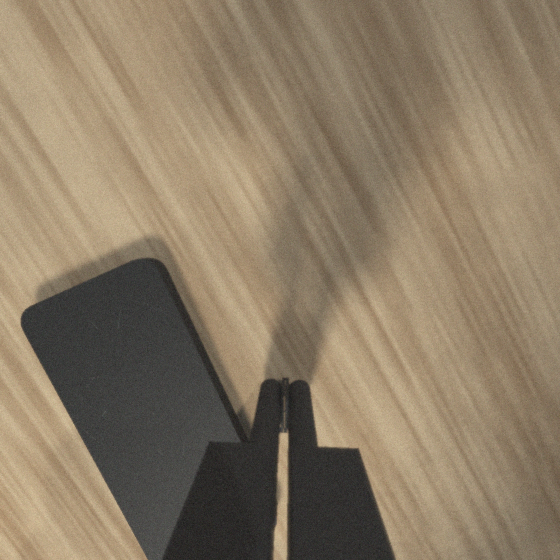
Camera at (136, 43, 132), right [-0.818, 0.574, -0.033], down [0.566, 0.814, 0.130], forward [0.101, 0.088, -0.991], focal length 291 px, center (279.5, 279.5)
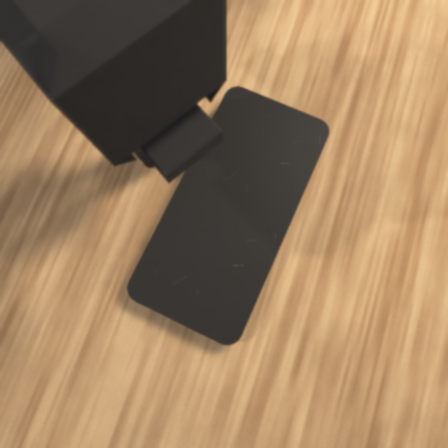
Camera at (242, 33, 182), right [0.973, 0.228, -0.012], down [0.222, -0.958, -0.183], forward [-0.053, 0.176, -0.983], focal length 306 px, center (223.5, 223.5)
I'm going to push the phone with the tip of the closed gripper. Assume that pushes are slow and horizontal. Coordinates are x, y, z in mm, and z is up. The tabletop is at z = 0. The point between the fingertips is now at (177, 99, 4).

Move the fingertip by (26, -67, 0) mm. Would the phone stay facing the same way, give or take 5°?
No.
